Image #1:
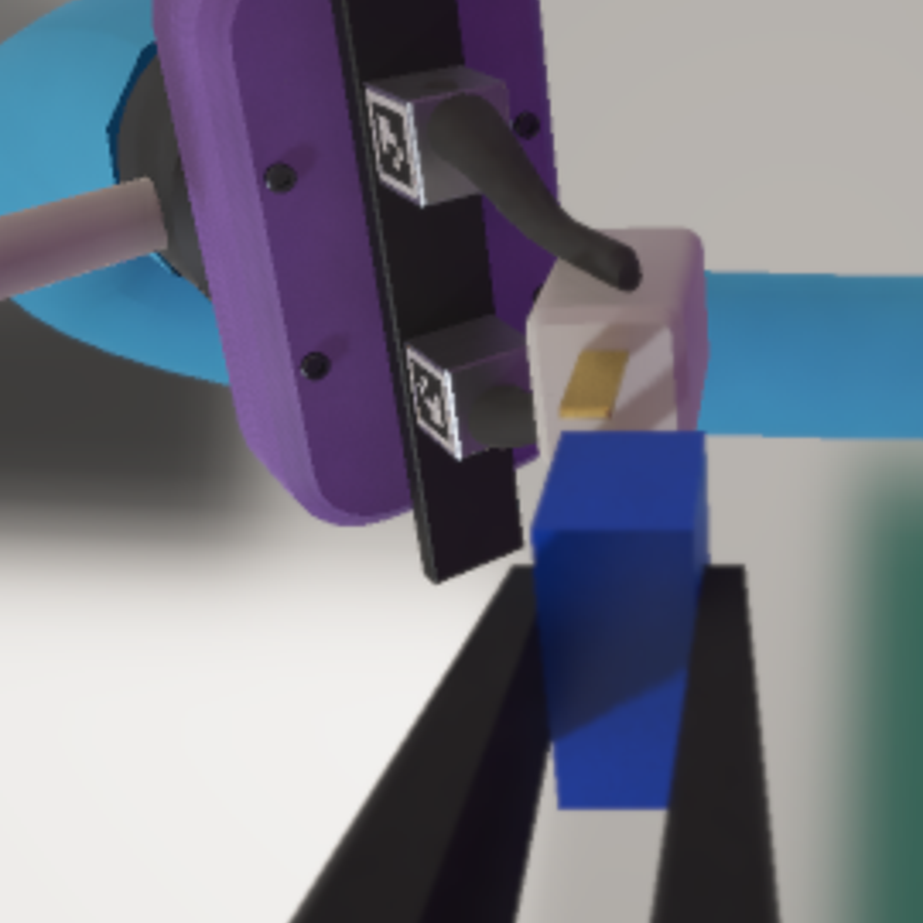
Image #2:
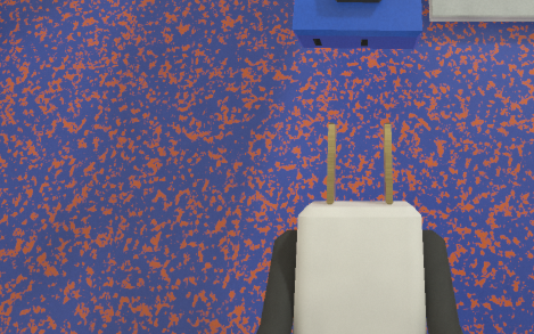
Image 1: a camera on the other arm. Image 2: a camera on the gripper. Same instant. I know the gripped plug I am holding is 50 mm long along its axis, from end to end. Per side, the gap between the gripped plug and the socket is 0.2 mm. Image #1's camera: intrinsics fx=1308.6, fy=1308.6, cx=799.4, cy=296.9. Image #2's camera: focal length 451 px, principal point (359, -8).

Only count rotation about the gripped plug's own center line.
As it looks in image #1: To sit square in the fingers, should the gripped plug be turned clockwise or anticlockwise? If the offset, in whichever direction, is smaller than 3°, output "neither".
neither
